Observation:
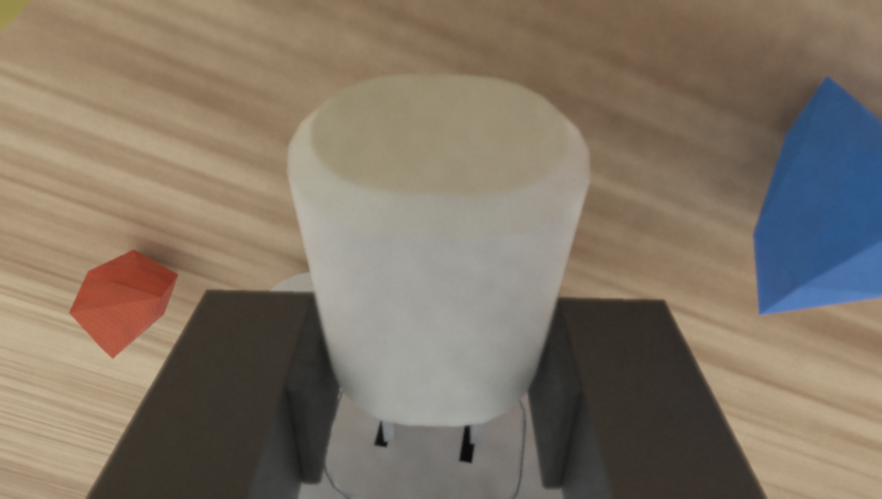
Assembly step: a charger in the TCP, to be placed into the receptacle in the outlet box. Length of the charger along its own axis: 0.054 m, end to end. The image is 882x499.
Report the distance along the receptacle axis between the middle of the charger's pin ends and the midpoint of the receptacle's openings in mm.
0.1 mm
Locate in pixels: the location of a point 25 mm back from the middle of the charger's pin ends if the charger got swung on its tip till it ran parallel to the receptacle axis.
[435, 330]
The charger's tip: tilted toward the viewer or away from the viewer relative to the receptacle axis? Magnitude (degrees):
0 degrees
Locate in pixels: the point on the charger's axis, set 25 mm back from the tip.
[435, 330]
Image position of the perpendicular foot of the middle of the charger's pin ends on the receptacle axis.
[426, 432]
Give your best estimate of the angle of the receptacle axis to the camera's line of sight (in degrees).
24
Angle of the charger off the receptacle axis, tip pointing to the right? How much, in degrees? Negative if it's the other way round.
0
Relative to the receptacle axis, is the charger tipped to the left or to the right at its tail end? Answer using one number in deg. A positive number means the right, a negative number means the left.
0
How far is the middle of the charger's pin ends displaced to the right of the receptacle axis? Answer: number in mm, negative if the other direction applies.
0.9
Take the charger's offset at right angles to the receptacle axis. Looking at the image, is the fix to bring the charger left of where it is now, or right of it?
The fix is to bring it left.
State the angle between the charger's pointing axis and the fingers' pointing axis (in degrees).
75
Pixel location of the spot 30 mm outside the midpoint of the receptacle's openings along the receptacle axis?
[427, 316]
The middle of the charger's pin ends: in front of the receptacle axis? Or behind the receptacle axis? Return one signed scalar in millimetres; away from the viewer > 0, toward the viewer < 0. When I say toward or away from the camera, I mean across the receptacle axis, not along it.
1.4
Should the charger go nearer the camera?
Yes
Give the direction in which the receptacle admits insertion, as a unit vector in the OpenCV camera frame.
[-0.02, 0.67, 0.74]
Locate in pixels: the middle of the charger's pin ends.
[433, 423]
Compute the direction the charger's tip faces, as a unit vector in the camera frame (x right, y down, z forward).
[-0.02, 0.67, 0.74]
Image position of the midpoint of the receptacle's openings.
[426, 432]
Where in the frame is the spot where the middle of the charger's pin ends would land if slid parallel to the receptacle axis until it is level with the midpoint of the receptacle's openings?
[433, 423]
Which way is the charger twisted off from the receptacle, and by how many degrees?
Counterclockwise, 10°
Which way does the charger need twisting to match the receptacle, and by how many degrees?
Clockwise, 10°
